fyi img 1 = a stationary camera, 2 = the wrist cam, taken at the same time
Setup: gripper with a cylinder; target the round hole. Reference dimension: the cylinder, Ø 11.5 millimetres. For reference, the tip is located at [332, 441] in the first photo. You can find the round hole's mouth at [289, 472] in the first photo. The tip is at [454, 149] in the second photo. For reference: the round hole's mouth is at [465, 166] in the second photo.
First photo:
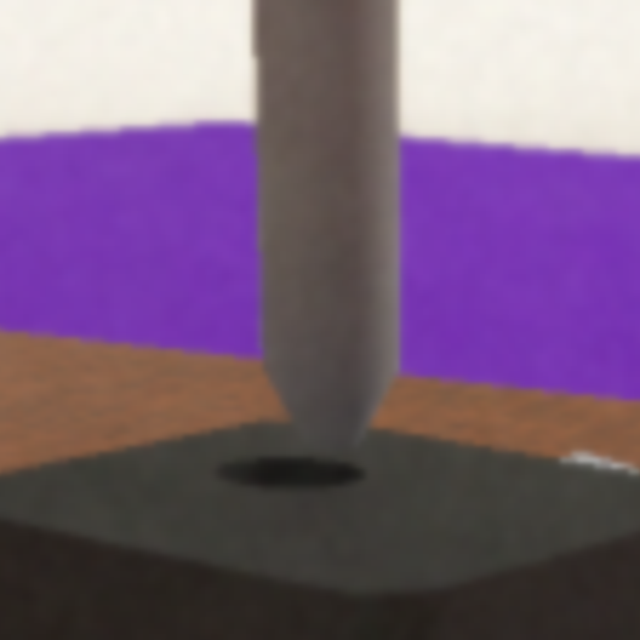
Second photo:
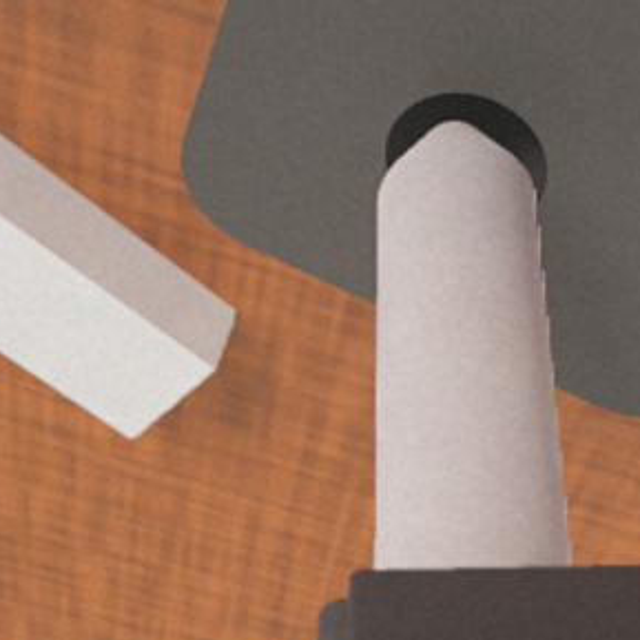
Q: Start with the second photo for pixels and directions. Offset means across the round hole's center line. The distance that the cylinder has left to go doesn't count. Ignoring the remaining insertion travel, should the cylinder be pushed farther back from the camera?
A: Yes.
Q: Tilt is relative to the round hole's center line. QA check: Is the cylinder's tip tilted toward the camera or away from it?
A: The tip is tilted 5° away from the camera.
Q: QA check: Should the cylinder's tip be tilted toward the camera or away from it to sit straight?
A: The tip should be tilted 5° toward the camera.
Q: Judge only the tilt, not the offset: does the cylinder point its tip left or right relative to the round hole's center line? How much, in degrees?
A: Left, 12°
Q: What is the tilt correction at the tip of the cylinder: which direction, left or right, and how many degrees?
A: Right, 12°
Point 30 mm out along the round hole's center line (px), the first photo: [293, 107]
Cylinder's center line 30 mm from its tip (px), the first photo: [327, 87]
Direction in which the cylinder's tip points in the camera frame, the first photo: [0.01, 0.85, 0.53]
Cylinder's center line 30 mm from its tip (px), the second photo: [467, 436]
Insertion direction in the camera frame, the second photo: [0.20, -0.82, 0.54]
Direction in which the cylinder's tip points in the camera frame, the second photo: [-0.02, -0.81, 0.58]
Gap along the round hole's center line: 3 mm
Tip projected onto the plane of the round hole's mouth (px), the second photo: [461, 125]
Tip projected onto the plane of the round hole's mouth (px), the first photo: [331, 474]
